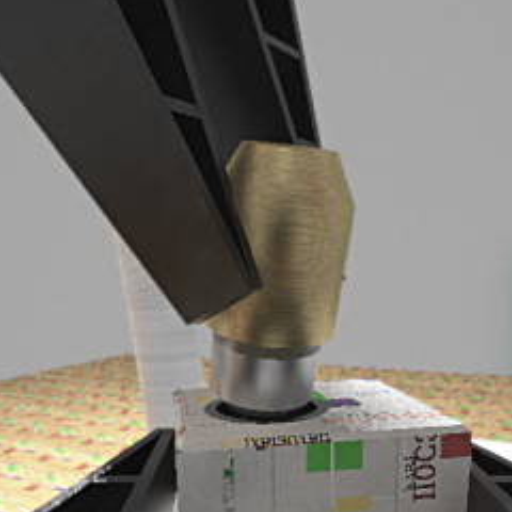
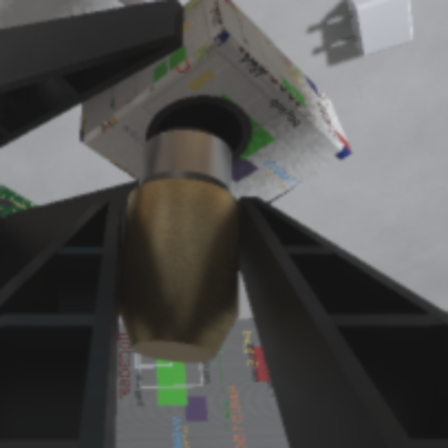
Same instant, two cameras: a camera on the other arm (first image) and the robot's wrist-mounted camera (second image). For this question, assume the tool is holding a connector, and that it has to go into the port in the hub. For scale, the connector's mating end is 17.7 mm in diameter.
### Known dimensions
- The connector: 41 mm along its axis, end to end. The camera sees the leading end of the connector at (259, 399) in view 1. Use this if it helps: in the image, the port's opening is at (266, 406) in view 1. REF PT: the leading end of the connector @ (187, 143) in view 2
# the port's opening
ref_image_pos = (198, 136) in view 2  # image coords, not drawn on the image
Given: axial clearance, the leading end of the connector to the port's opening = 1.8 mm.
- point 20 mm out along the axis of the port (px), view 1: (264, 292)
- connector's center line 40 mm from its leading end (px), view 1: (289, 151)
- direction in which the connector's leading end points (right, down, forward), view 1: [-0.11, 0.91, 0.40]
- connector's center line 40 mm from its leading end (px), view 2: (174, 348)
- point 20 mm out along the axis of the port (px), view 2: (209, 212)
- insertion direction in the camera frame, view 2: [-0.01, -0.67, 0.74]
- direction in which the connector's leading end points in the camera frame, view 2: [0.11, -0.83, 0.55]
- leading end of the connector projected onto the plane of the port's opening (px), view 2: (187, 137)
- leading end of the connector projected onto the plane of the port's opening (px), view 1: (259, 410)

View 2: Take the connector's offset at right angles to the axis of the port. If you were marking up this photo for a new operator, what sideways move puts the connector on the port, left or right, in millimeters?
Right, 2 mm

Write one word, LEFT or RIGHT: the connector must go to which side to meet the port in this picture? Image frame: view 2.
RIGHT

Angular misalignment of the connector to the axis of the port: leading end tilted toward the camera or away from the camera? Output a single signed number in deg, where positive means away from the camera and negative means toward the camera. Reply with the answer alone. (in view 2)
-13

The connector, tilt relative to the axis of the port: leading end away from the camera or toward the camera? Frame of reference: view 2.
toward

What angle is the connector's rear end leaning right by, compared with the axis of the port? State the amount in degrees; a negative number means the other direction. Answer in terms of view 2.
-9
